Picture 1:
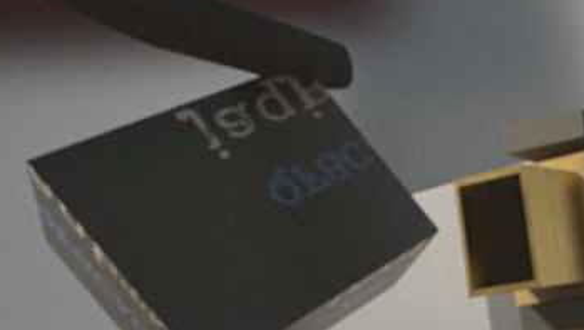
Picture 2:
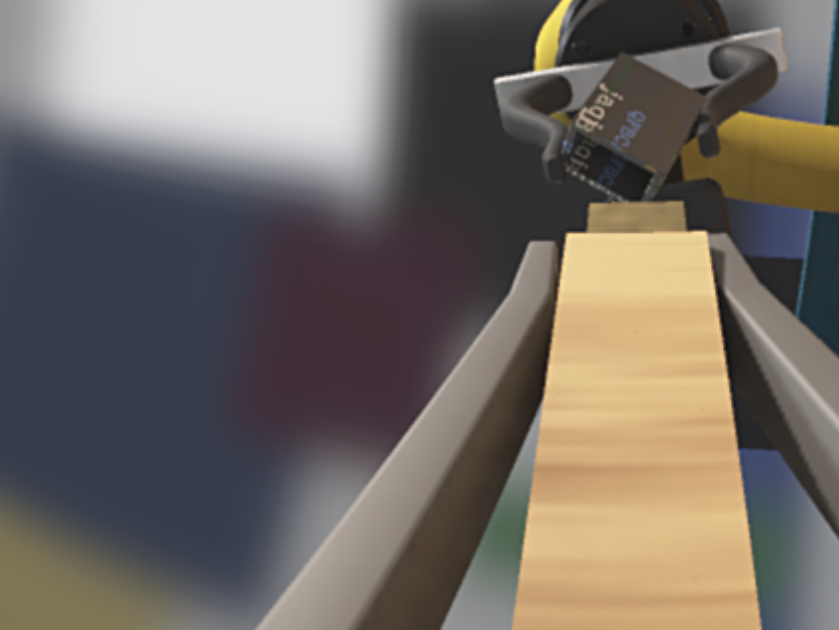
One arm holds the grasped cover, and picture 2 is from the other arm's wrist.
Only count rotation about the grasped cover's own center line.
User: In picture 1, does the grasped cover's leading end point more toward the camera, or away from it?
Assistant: away
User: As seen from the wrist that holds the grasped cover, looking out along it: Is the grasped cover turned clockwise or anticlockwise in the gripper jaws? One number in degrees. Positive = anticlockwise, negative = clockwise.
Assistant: 26
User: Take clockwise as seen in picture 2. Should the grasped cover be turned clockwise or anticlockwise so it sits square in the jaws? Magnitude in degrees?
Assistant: 26 degrees anticlockwise
